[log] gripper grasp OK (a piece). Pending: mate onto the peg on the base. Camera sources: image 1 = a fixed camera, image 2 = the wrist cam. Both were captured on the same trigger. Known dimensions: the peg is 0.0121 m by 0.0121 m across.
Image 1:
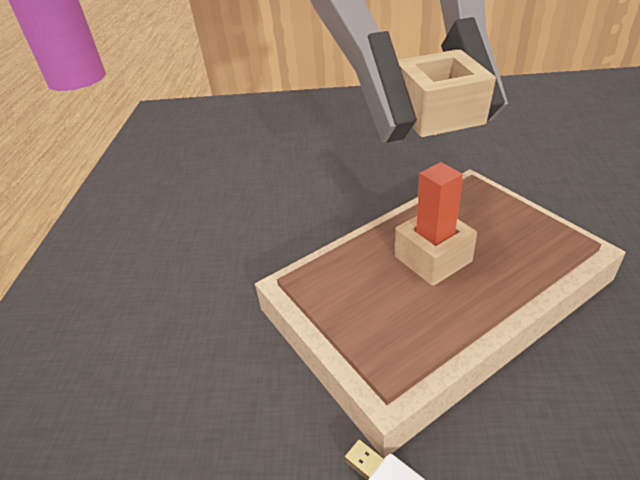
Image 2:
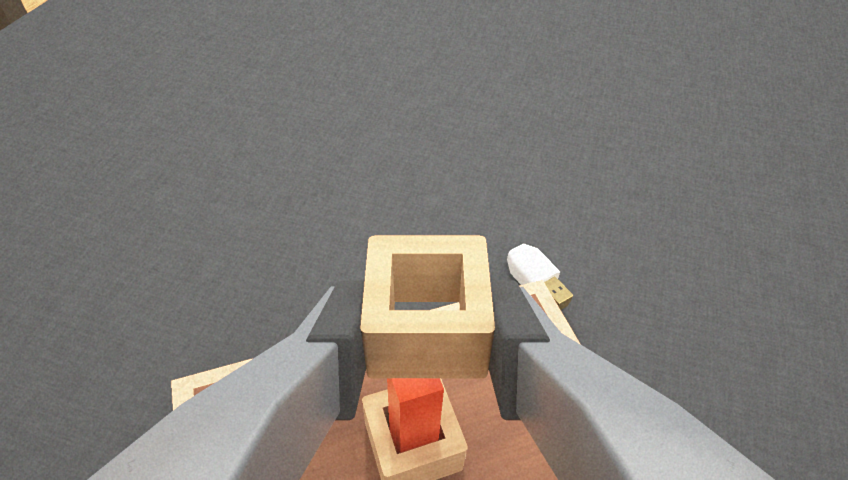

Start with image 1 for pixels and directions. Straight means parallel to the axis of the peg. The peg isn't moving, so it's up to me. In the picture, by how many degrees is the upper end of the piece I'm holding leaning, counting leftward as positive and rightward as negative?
-3°
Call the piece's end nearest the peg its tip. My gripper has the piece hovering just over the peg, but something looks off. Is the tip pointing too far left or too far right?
Too far left.
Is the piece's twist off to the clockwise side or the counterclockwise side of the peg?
clockwise
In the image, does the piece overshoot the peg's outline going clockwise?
Yes.
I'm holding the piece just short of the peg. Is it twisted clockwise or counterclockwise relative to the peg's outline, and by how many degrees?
Clockwise, 19 degrees.
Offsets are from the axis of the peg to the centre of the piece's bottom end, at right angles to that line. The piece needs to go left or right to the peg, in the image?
Right
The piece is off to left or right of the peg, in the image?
Left
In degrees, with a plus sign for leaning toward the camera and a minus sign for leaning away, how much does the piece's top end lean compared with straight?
+2°
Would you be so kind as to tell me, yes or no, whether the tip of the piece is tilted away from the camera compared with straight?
Yes
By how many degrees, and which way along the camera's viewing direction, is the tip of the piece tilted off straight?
2° away from the camera
